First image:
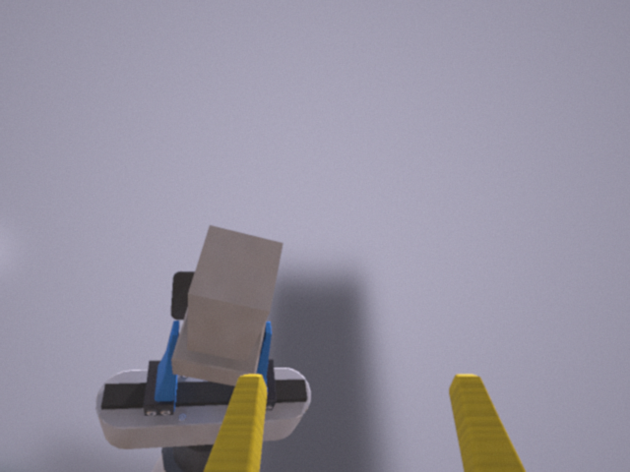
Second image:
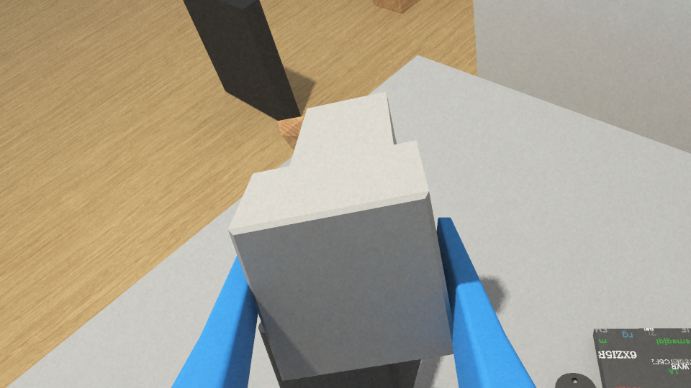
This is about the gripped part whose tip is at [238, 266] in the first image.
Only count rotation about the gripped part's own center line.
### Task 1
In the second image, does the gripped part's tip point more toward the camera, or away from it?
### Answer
away
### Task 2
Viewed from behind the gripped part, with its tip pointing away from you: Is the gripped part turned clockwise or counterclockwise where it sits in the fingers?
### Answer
counterclockwise
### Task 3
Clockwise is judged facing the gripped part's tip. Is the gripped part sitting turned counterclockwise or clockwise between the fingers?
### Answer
clockwise
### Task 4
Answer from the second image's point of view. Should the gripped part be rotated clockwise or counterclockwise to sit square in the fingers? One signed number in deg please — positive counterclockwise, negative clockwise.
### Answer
-12
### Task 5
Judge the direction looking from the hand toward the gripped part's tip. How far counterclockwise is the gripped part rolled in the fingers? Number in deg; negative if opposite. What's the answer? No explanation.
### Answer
12
